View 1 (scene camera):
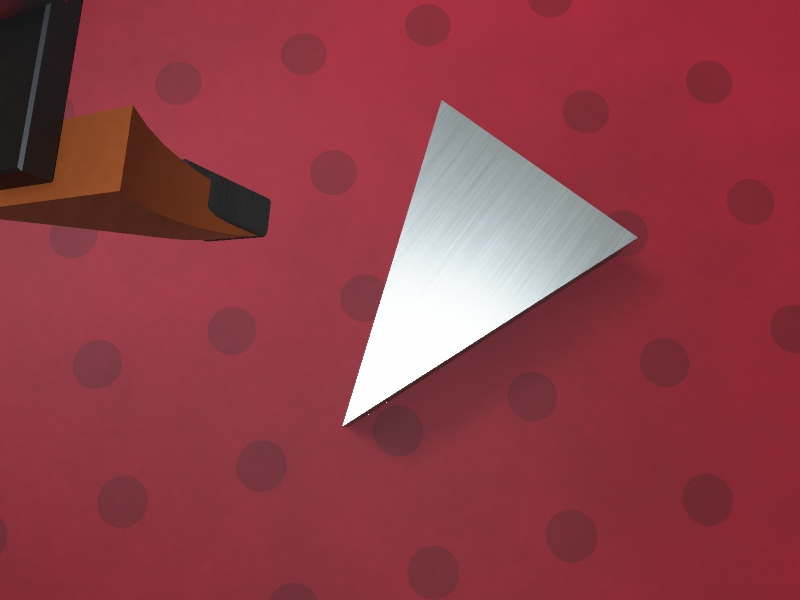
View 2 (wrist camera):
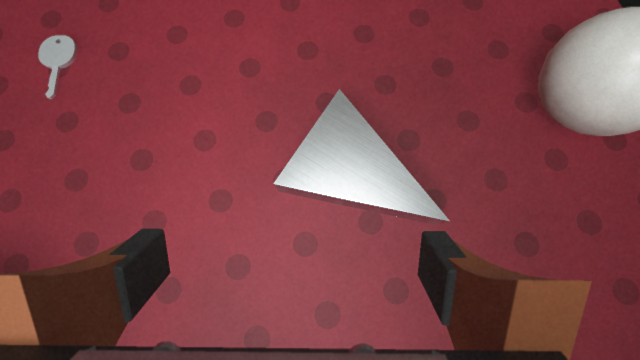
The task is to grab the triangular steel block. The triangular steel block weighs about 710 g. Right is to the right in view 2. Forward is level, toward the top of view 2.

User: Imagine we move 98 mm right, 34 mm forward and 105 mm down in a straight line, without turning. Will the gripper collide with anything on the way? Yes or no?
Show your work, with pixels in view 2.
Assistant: Path of the gripper's tip: (293, 252) to (452, 203)
Height above the table: 104 mm to -1 mm
After 116 mm, a finger hits the triangular steel block at (363, 202).
Answer: Yes
